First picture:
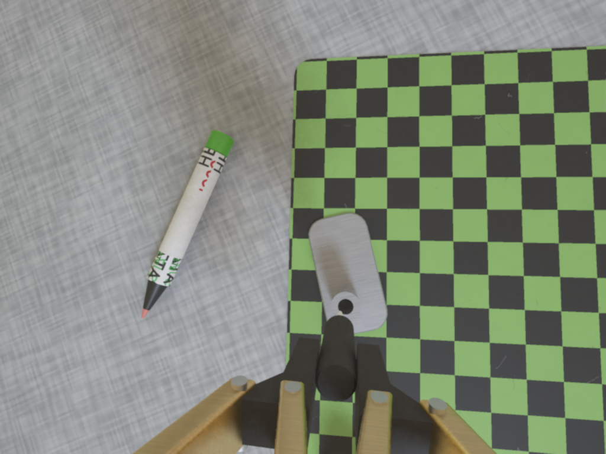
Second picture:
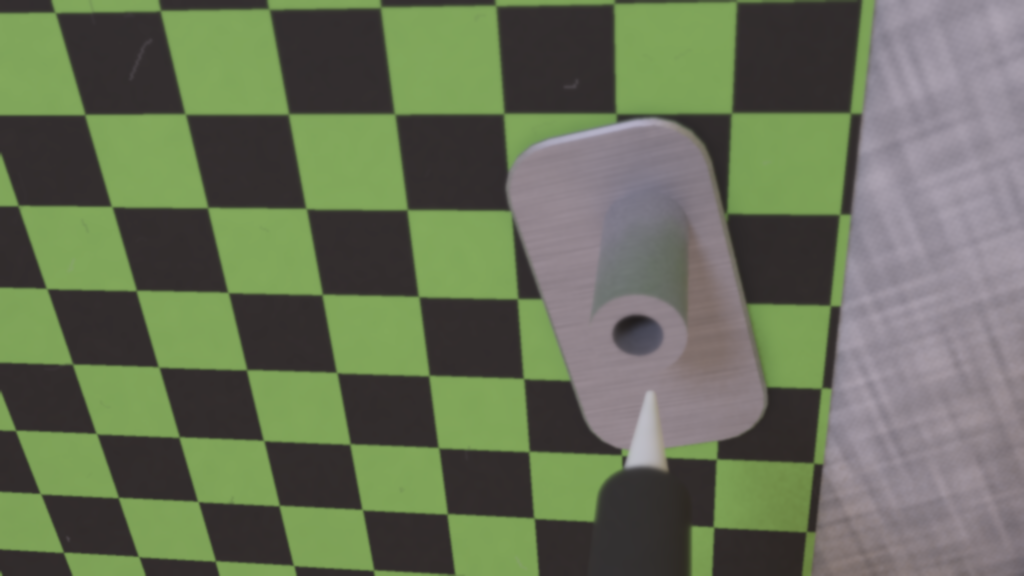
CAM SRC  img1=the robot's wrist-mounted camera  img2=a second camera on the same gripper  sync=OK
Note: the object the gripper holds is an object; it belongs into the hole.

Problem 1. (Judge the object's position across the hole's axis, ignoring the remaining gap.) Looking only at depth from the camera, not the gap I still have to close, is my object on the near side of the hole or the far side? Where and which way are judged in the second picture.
It's on the near side.
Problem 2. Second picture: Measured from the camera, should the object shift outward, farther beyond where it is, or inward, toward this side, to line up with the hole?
Outward
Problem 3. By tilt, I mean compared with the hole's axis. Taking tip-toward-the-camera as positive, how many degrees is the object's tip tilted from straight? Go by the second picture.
-8 degrees
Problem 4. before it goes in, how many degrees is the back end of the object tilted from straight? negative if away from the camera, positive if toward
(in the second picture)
+8°
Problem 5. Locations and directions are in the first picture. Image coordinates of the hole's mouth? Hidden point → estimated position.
(345, 306)
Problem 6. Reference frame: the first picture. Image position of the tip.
(340, 312)
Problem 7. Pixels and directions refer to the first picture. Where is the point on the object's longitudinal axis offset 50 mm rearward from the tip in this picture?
(338, 345)
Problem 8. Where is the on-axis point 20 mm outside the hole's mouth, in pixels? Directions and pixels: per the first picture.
(345, 311)
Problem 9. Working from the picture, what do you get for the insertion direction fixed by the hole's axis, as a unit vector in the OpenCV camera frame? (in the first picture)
[0.12, 0.09, 0.99]
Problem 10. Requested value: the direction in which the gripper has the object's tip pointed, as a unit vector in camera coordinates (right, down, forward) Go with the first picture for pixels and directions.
[0.13, -0.04, 0.99]
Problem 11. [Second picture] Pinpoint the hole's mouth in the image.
(637, 335)
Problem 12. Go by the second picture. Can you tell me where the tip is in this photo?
(650, 395)
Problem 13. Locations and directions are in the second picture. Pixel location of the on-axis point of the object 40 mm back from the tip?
(641, 552)
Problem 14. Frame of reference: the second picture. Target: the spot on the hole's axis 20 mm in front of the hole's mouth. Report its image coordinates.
(632, 408)
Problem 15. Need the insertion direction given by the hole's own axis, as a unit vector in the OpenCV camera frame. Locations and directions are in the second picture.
[0.13, -0.55, 0.82]
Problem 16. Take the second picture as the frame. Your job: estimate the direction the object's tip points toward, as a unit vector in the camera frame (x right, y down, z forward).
[0.14, -0.44, 0.89]
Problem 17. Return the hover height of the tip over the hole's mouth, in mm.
17.8 mm
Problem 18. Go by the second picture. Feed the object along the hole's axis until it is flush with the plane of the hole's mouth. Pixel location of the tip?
(654, 330)
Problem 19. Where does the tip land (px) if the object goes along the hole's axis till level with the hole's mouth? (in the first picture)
(340, 308)
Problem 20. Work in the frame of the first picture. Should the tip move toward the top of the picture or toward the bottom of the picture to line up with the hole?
up
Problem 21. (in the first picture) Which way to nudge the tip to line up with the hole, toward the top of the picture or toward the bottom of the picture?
up
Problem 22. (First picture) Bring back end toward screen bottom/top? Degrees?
Toward screen top, 8°
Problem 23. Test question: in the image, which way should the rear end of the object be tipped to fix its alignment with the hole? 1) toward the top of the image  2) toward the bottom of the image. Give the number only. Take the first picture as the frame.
1
